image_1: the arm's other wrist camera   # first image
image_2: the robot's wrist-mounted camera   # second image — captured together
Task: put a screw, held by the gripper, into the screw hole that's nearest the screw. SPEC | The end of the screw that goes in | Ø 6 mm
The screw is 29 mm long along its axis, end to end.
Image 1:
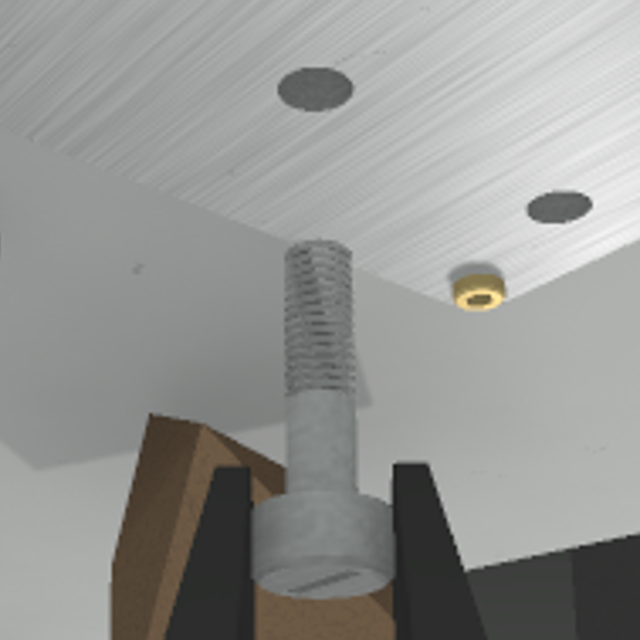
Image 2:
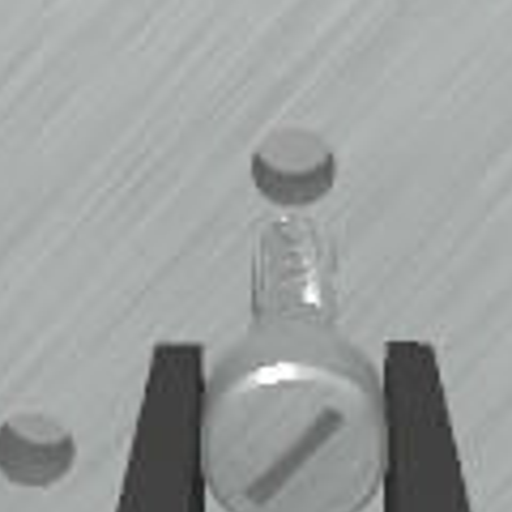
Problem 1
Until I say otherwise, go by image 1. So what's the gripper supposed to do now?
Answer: It's lined up and straight, so slide it straight in.
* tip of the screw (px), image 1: (318, 255)
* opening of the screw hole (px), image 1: (315, 89)
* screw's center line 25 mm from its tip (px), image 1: (322, 534)
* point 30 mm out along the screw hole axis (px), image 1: (320, 404)
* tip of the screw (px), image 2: (293, 252)
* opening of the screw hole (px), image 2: (293, 167)
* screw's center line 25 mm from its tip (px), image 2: (293, 423)
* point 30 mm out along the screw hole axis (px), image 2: (293, 337)
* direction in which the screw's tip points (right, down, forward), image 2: [-0.01, -0.26, 0.96]
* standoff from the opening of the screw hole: 16 mm
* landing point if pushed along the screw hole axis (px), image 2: (293, 167)
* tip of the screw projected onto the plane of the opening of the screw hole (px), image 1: (315, 89)
